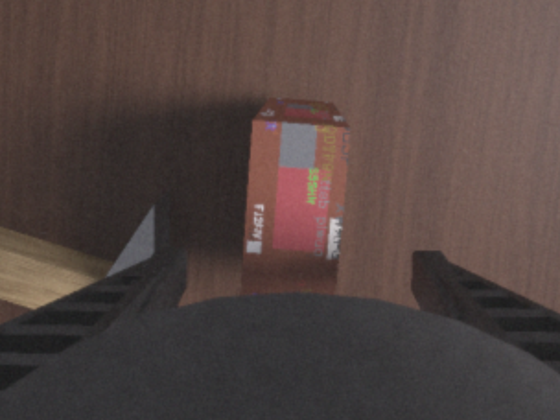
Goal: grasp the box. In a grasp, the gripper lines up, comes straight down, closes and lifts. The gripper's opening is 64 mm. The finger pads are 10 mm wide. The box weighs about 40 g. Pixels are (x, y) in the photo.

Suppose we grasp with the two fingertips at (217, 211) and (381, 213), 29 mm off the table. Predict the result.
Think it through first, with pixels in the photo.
Way in: clear.
The fingers overlap it by 48 mm from their tips.
Width at the pads: 28 mm
Once gripped, the pads press on it head-on.
Weight: about 40 g
Center of mass: (293, 207), 5 mm horizontally from the middle of where it's gripped
The pads can hold that.
Answer: It's held firmly, and lifts cleanly.
